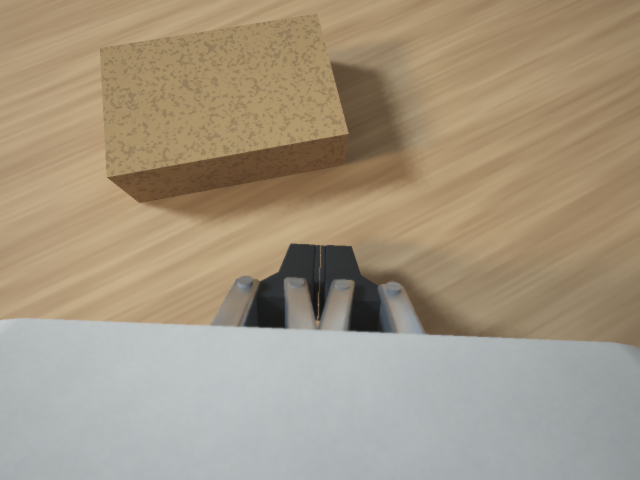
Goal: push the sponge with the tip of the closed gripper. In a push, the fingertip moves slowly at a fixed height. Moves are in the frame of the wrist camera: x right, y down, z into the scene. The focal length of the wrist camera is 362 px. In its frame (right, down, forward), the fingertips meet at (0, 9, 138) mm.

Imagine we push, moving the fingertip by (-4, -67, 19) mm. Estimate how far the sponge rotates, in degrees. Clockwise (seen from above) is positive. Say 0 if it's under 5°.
-28

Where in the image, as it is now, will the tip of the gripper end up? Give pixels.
(310, 105)

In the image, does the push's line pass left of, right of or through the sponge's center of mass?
Right of it
